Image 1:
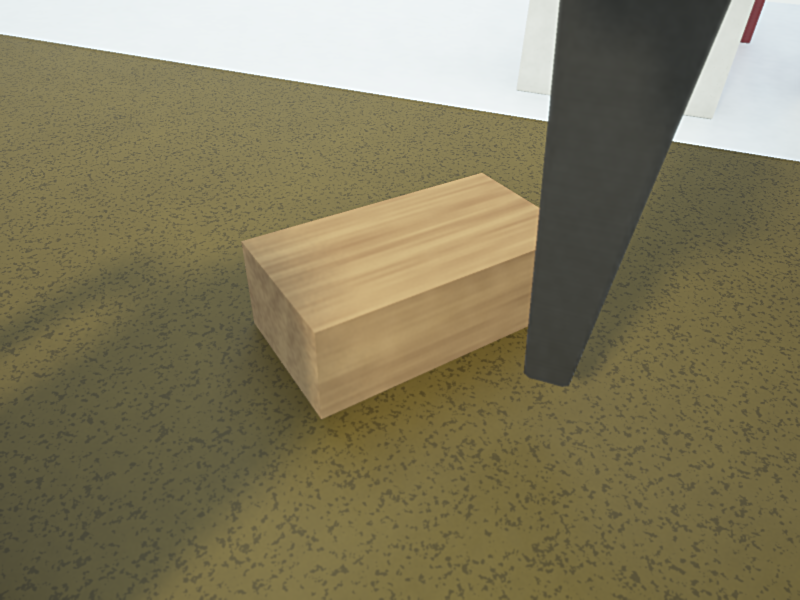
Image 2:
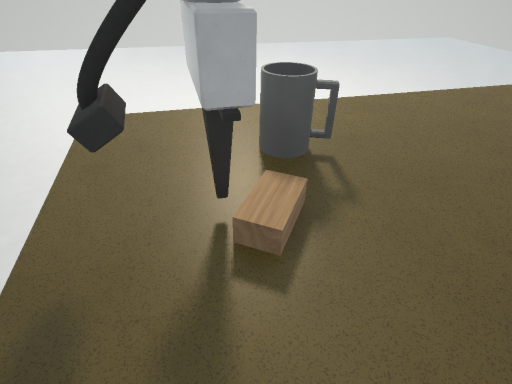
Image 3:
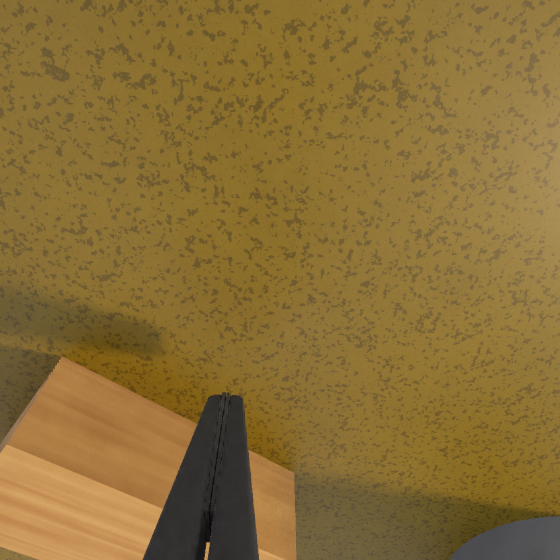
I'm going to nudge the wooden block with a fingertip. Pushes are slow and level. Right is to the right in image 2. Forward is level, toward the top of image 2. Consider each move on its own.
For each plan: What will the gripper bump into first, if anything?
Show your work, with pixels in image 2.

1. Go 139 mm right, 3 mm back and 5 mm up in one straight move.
Path of the gripper's tip: (222, 196) to (364, 195)
Height above the table: 17 mm to 23 mm
After 24 mm, a finger hits the wooden block at (252, 189).
Answer: The wooden block

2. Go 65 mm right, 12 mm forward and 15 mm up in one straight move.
Path of the gripper's tip: (222, 196) to (287, 177)
Height above the table: 17 mm to 33 mm
After 27 mm, a finger hits the wooden block at (254, 185).
Answer: The wooden block

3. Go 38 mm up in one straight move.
Path of the gripper's tip: (222, 196) to (220, 162)
Height above the table: 17 mm to 55 mm
Nothing is in the way.
Answer: Nothing

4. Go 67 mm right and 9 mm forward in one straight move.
Path of the gripper's tip: (222, 196) to (289, 191)
Height above the table: 17 mm to 17 mm
After 25 mm, a finger hits the wooden block at (254, 186).
Answer: The wooden block
